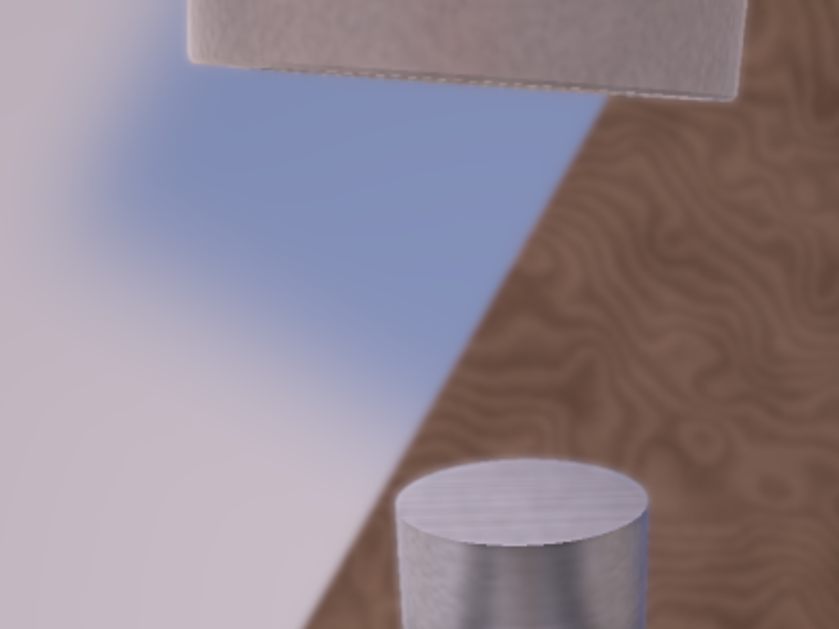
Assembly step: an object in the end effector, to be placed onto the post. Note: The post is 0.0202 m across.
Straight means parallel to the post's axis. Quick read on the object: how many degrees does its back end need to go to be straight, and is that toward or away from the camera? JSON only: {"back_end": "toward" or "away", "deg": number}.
{"back_end": "toward", "deg": 5}

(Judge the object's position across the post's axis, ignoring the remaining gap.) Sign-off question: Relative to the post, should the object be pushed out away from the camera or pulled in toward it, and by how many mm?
Out away from the camera, 4 mm

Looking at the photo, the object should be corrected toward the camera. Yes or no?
No

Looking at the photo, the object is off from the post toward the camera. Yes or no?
Yes

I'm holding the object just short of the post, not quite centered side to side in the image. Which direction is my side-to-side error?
Leftward.

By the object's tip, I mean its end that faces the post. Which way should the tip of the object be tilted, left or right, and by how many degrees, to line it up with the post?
Right, 5 degrees

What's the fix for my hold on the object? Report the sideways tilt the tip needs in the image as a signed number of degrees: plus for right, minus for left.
5°

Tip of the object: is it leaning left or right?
Left.
